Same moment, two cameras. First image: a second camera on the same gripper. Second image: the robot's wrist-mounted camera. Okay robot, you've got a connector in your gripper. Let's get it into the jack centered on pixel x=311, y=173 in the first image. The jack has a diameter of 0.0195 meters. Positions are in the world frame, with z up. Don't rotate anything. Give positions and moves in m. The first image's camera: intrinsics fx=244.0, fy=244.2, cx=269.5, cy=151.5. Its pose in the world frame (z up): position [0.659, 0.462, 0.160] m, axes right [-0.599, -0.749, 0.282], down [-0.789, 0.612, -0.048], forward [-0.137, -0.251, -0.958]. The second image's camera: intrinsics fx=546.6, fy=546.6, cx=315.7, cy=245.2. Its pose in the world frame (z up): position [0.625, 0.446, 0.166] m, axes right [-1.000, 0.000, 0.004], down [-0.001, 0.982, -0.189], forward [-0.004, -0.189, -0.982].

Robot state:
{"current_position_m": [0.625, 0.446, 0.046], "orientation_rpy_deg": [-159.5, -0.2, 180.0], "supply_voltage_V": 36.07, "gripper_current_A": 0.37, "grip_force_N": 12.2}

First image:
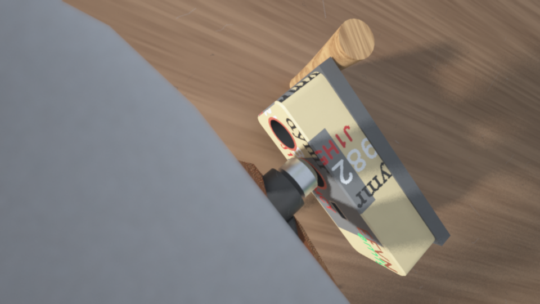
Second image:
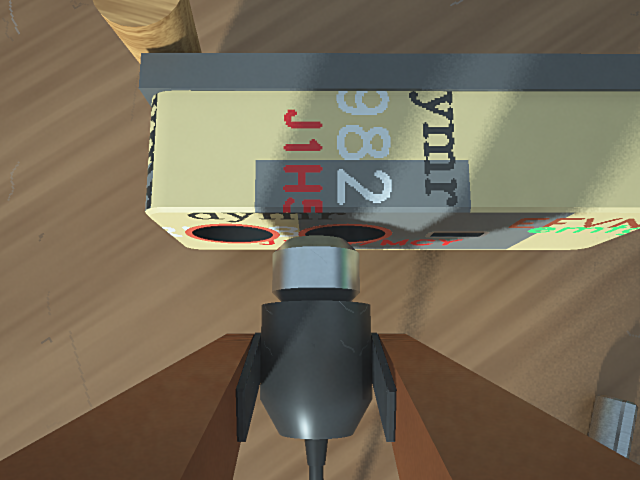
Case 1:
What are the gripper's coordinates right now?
[0.625, 0.446, 0.046]
